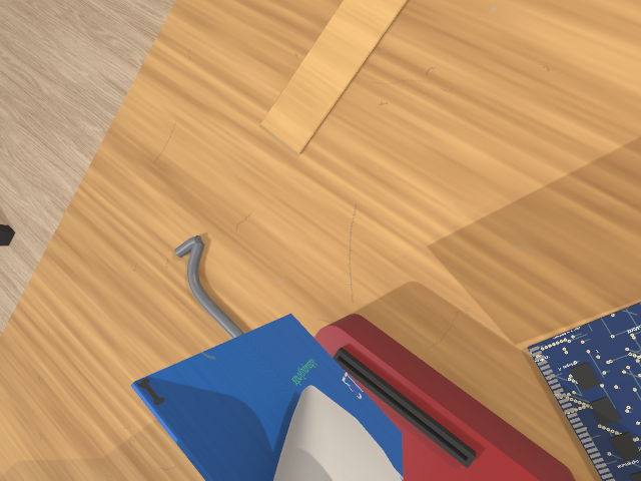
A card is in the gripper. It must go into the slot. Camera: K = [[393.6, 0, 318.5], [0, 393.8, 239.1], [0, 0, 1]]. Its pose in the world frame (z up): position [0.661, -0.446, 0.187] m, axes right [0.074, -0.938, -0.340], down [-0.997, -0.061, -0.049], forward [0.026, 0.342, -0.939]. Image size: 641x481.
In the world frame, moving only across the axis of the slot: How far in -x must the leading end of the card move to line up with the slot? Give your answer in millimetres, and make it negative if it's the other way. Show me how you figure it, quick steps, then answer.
Move right ≈ 16.8 mm, along [0.08, -1.00, 0.00]
Move down in the image ≈ 13.9 mm, along [-1.00, -0.08, 0.00]
x: 16.8 × 0.08 + 13.9 × -1.0 = -12.6 mm
So: 12.6
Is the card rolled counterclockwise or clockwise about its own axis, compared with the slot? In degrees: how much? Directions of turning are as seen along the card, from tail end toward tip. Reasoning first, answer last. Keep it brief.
Across its tip, its midline runs from (293, 316) to (397, 429)
Matched to the slot, that would run from (284, 327) to (407, 418)
So it's rolled about 11° clockwise
So: Clockwise, 11°
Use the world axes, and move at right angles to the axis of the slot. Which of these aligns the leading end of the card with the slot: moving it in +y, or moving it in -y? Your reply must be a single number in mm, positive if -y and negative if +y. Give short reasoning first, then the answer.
Move right ≈ 16.8 mm, along [0.08, -1.00, 0.00]
Move down in the image ≈ 13.9 mm, along [-1.00, -0.08, 0.00]
y: 16.8 × -1.0 + 13.9 × -0.08 = -17.9 mm
So: 17.9
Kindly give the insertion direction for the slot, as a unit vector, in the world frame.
[0.00, 0.00, -1.00]
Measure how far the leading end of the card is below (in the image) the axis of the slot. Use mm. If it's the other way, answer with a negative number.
-13.9
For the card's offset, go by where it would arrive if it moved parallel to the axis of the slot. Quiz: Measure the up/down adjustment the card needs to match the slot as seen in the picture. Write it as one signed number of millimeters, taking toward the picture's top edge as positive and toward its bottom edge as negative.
-13.9 mm
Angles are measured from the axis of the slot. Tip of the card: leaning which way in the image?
Left
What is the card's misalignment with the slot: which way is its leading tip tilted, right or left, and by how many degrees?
Left, 9 degrees
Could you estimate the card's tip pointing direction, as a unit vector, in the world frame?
[-0.03, 0.15, -0.99]
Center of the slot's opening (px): (398, 405)
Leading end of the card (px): (343, 371)
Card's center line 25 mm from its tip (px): (331, 394)
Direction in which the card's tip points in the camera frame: [0.20, 0.07, 0.98]
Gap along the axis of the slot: 13.2 mm
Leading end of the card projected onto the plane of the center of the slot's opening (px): (353, 361)
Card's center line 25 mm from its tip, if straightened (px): (319, 394)
